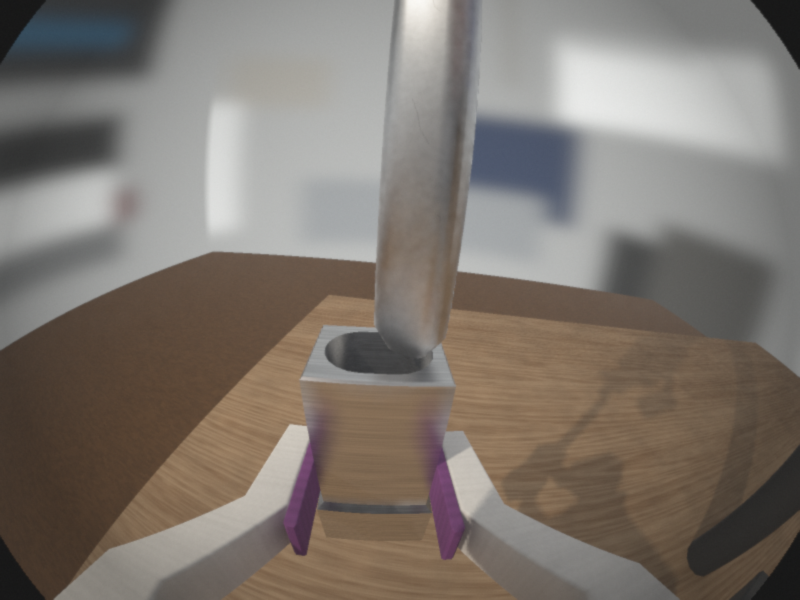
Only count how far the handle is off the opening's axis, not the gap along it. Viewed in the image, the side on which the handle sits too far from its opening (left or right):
Right
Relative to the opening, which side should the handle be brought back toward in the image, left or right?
Left
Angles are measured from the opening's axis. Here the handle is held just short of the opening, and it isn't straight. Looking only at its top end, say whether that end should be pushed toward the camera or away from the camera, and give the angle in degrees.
Away from the camera, 6°
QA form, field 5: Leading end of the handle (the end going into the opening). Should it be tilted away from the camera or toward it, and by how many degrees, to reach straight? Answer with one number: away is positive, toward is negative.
-6°
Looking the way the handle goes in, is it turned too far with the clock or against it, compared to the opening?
With it
